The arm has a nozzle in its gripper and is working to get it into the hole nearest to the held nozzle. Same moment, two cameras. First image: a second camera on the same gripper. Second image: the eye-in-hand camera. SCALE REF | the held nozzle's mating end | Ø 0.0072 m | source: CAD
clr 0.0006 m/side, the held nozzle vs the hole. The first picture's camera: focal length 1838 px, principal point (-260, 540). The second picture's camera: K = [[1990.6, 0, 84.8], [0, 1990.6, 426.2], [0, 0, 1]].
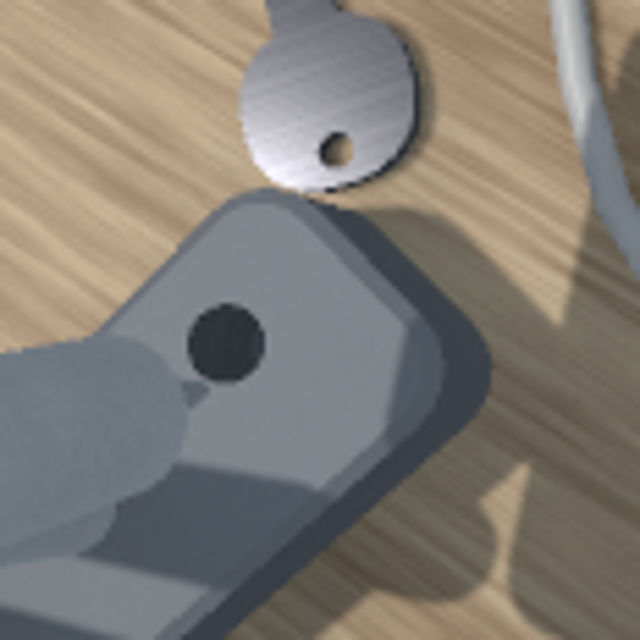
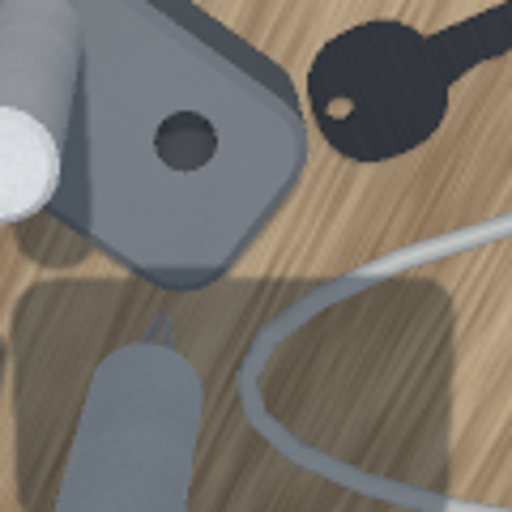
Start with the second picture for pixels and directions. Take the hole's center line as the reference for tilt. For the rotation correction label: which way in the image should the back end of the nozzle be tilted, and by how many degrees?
Right, 5°

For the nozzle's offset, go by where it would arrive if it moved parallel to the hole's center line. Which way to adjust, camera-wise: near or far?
Near.

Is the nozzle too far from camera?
Yes

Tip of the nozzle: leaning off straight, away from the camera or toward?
Toward

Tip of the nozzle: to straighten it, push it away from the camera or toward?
Away

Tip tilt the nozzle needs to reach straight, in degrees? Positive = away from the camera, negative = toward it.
+3°

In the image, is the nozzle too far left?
Yes
